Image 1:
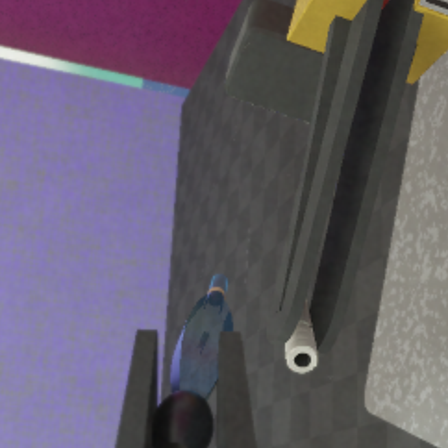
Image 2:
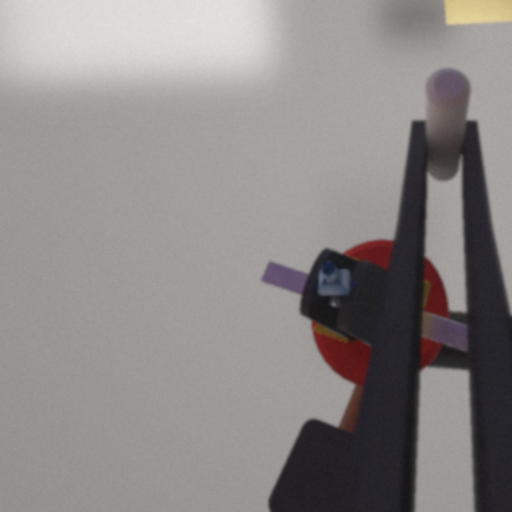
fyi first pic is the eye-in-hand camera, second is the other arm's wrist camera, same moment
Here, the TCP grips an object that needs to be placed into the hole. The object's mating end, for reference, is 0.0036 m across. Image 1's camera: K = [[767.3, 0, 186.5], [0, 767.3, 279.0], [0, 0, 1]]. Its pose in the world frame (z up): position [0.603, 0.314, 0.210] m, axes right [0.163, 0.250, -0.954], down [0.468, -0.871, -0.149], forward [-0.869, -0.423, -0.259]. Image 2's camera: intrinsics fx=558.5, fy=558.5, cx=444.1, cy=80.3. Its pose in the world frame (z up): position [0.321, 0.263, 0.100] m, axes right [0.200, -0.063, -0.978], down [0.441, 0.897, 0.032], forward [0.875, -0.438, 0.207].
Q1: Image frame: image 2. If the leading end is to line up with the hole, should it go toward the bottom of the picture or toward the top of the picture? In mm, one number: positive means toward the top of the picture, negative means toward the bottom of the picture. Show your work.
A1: Leading end at (327, 268), hole at (443, 166)
Gap along the axis ≈ 17.9 mm
Pushed straight in, it lands at (314, 258)
Its miss has a component of 92.3 px toward the bottom of the picture
Scale that way ≈ 4.23 px/mm
Offset = 92.3 / 4.23 = 21.8 mm
So: 21.8
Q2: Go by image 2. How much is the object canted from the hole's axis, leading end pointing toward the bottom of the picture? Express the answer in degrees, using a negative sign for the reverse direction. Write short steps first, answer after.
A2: Leading end at (327, 268)
50 mm back along its center line: (338, 290)
If it were straight, that would be at (352, 288)
The difference has a component of 1.7 px toward the bottom of the picture
At about 3.17 px/mm, that's 1.7 / 3.17 = 0.5 mm
Its tail end leans asin(0.5 / 50) = 1° that way, so its leading end points toward the top of the picture
So: -1
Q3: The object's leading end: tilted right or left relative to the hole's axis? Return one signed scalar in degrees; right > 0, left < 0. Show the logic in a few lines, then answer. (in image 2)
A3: Leading end at (327, 268)
50 mm back along its center line: (338, 290)
If it were straight, that would be at (352, 288)
The difference has a component of 14.1 px left
At about 2.98 px/mm, that's 14.1 / 2.98 = 4.7 mm
Its tail end leans asin(4.7 / 50) = 5° that way, so its leading end points right
So: 5
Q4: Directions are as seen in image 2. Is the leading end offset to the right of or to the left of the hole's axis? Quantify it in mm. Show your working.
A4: Leading end at (327, 268), hole at (443, 166)
Gap along the axis ≈ 17.9 mm
Pushed straight in, it lands at (314, 258)
Its miss has a component of 123.5 px left
Scale that way ≈ 4.23 px/mm
Offset = 123.5 / 4.23 = 29.2 mm
So: Left, 29.2 mm
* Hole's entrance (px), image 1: (302, 360)
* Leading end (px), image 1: (220, 281)
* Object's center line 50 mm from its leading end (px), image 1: (187, 405)
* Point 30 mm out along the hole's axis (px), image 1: (314, 432)
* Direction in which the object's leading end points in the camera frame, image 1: [0.14, -0.38, 0.91]
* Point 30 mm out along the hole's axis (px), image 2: (441, 196)
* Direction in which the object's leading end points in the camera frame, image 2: [0.12, -0.44, -0.89]
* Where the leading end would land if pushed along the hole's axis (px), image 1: (221, 248)
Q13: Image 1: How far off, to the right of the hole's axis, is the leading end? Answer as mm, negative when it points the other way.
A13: -17.4
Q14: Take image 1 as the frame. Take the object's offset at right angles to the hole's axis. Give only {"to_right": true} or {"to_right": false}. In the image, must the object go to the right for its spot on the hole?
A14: {"to_right": true}
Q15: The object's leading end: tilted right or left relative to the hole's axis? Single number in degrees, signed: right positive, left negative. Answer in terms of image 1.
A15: 5
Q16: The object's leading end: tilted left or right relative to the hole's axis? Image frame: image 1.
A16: Right
